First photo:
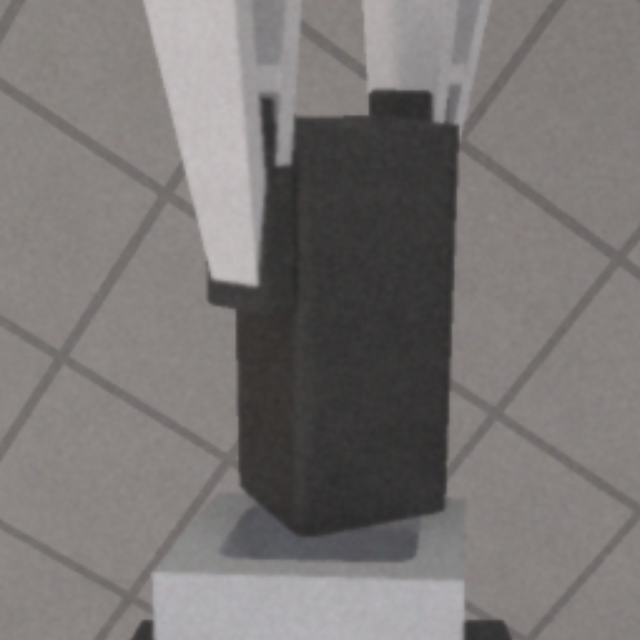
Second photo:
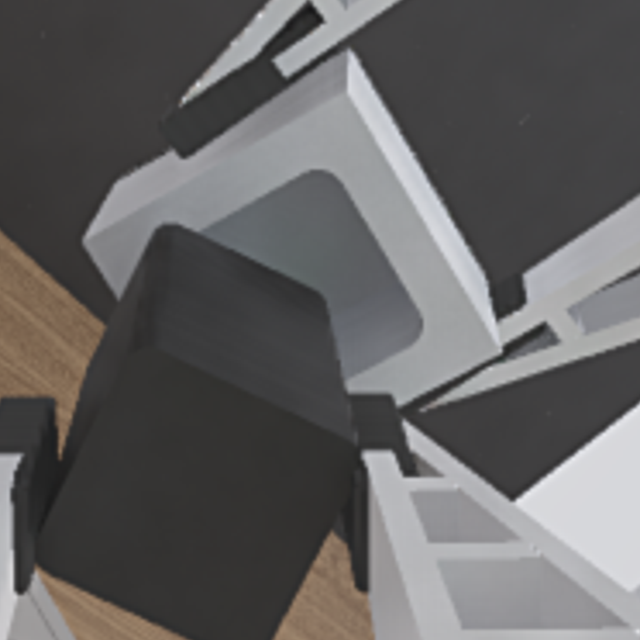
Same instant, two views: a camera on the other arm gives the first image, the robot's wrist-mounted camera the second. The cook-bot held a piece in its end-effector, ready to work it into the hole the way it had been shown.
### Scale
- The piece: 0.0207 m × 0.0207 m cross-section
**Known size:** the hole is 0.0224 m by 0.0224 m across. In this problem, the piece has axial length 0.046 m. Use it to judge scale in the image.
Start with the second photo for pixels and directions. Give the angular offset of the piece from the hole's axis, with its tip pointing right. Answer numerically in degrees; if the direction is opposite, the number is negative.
-4
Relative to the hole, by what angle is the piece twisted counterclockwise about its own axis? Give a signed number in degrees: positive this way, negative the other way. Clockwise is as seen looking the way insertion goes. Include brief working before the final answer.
Across its tip, its midline runs from [119, 300] to [291, 382]
Matched to the hole, that would run from [155, 260] to [254, 420]
So it's rolled about 33° counterclockwise
Answer: 33
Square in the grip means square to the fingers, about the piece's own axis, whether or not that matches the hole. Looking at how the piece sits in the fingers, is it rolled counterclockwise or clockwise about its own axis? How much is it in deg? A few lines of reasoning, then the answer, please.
Across its tip, its midline runs from [119, 300] to [291, 382]
Square in the fingers, that would run from [110, 342] to [301, 340]
So it's rolled about 27° clockwise
Answer: Clockwise, 27°
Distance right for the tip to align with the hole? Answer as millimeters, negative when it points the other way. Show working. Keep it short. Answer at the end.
Tip at [205, 341], hole at [290, 296]
Gap along the axis ≈ 1.6 mm
Pushed straight in, it lands at [207, 335]
Its miss has a component of 74.0 px left
Scale that way ≈ 9.23 px/mm
Offset = 74.0 / 9.23 = 8.0 mm
Answer: 8.0
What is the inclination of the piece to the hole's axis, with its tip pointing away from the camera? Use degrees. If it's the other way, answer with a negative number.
5
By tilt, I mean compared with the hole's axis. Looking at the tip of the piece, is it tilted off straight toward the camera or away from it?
Away
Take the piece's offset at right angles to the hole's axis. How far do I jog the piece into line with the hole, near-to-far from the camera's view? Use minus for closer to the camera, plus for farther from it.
-6.4 mm
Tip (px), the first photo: [340, 495]
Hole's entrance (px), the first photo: [325, 531]
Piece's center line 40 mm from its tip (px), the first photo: [342, 176]
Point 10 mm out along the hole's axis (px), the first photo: [324, 449]
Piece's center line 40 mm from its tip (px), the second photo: [198, 478]
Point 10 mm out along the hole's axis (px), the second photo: [286, 329]
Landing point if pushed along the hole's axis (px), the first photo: [340, 508]
